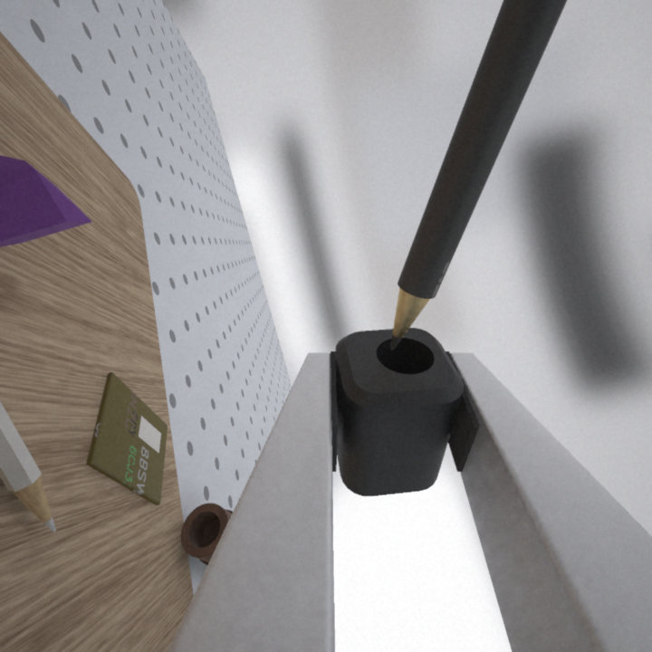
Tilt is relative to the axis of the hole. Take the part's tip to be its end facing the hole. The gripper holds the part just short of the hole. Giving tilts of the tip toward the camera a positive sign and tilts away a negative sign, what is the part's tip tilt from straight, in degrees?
+6°

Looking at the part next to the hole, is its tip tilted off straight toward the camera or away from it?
Its tip is tilted off toward the camera.

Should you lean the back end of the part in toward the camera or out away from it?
toward

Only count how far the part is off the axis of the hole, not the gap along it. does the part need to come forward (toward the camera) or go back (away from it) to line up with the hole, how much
forward, 1 mm

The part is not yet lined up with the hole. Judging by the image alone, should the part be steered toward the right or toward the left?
Toward the right

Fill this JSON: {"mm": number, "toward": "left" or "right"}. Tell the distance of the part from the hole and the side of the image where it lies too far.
{"mm": 3, "toward": "left"}

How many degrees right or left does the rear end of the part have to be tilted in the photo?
12° left.

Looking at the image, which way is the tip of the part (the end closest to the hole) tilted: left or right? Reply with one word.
left

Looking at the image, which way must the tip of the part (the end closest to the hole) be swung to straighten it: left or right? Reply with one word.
right
